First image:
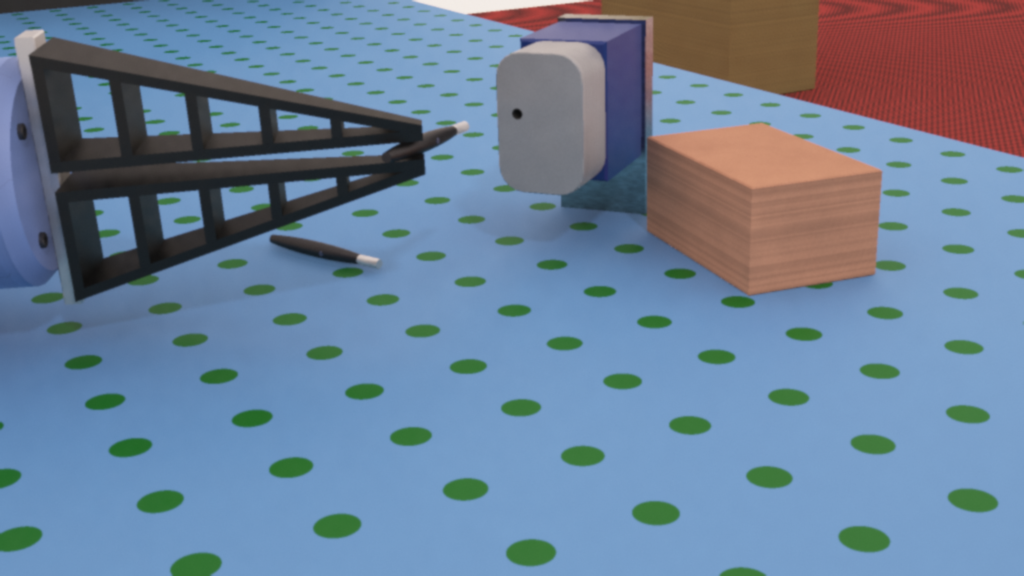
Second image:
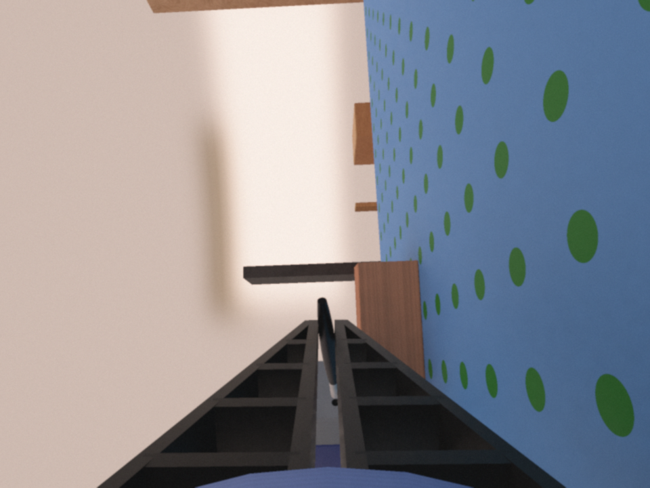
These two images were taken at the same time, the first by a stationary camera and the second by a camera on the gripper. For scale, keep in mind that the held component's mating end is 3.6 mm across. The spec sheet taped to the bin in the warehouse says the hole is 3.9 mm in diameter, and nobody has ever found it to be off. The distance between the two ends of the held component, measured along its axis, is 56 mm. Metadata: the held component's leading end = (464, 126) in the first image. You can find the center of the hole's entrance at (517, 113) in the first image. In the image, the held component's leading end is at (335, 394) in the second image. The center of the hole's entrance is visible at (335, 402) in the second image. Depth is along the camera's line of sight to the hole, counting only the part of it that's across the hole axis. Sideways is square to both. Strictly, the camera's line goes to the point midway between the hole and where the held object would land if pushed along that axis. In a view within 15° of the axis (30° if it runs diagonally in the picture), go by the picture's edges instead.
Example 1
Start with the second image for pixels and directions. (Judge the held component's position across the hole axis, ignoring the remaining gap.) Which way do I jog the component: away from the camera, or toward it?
away
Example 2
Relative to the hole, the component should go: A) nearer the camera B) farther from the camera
B
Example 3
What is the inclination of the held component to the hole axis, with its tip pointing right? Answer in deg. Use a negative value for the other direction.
3.0
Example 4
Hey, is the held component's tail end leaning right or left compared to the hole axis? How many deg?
3.0° left
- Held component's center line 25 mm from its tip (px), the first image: (431, 139)
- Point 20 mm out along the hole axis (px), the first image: (494, 126)
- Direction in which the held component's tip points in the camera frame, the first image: [0.39, -0.28, 0.87]
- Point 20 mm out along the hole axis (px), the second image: (334, 376)
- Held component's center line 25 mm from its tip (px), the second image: (329, 357)
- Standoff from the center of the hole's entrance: 21.7 mm
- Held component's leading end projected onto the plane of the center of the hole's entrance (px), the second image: (336, 422)
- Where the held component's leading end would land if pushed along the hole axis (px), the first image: (490, 112)
